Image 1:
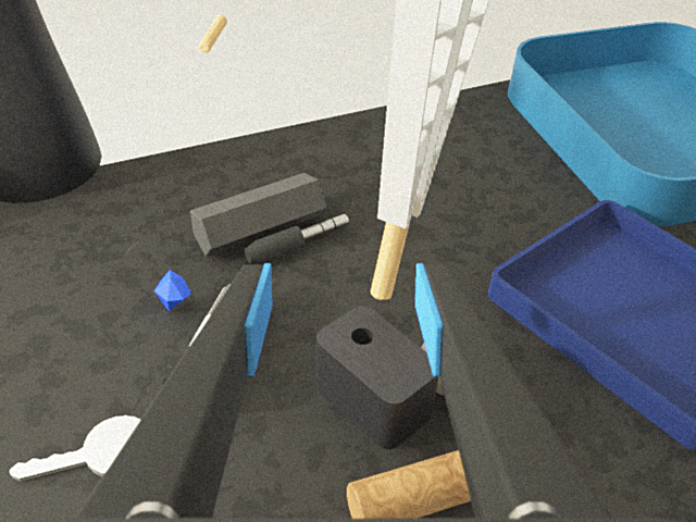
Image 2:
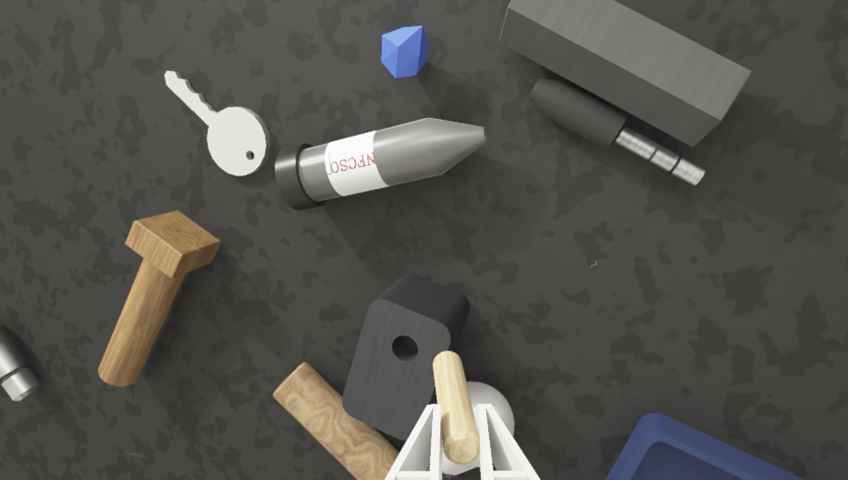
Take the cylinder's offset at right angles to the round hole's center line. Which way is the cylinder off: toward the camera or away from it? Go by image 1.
Away from the camera, 15.9 mm.
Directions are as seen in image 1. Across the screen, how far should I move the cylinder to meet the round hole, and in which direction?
6.3 mm to the left
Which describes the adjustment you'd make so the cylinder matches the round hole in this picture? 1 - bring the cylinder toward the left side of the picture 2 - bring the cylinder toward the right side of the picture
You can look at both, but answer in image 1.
1
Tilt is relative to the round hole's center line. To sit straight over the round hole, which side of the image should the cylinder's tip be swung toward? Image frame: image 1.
Right
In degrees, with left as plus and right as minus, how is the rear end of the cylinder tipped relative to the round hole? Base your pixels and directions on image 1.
-7°
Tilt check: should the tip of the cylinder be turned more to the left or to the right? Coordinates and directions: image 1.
right
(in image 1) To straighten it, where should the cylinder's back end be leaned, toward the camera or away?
It should be leaned toward the camera.
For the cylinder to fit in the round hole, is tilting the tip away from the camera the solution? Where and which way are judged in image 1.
Yes
